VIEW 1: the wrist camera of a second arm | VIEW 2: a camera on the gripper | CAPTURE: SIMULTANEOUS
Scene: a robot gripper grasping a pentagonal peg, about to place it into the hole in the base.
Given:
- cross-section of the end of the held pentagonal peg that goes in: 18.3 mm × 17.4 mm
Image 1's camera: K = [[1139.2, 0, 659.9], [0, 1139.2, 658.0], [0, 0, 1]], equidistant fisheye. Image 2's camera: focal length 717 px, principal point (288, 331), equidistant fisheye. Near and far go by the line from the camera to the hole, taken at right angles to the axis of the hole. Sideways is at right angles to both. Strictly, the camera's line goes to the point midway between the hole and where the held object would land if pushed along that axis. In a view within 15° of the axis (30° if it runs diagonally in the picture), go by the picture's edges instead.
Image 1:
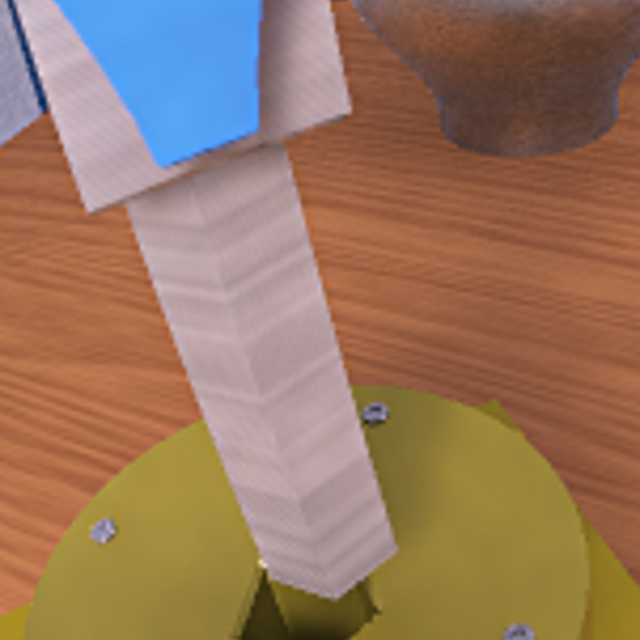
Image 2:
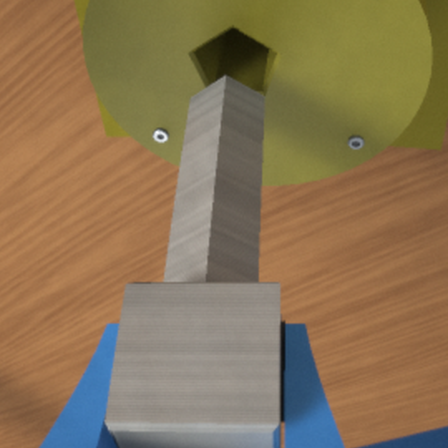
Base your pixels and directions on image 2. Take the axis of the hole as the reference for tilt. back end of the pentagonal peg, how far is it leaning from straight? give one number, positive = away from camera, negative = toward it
-2°
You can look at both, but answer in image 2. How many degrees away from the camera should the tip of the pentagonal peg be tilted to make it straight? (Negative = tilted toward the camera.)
-2°
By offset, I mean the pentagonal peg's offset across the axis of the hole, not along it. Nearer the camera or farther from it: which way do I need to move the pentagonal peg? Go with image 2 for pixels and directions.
Nearer the camera.
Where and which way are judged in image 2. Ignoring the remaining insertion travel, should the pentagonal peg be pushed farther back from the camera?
No.
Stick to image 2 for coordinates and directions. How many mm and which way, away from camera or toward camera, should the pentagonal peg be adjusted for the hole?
6 mm toward the camera.
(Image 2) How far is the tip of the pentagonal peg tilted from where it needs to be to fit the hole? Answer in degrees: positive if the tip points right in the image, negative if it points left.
-3°
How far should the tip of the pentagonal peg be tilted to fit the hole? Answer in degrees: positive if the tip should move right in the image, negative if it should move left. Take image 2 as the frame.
+3°
